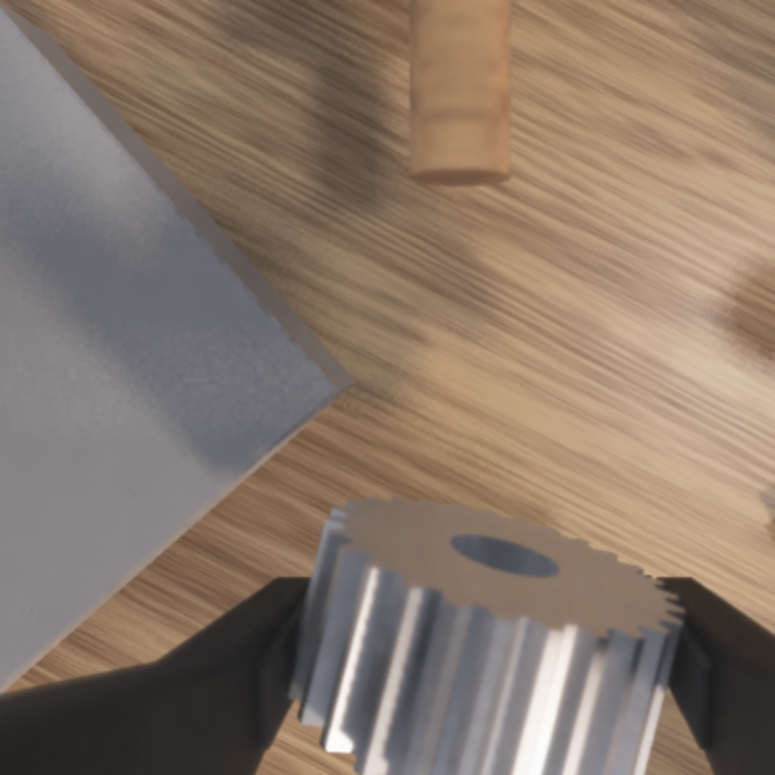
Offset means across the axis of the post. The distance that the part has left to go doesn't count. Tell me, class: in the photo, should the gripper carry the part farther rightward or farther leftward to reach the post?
It should carry it farther leftward.
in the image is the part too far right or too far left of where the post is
too far right
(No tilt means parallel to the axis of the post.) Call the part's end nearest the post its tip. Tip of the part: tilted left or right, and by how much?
Right by 14°
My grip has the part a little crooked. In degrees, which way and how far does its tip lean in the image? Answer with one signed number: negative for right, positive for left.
-14°
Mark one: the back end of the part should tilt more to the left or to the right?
right
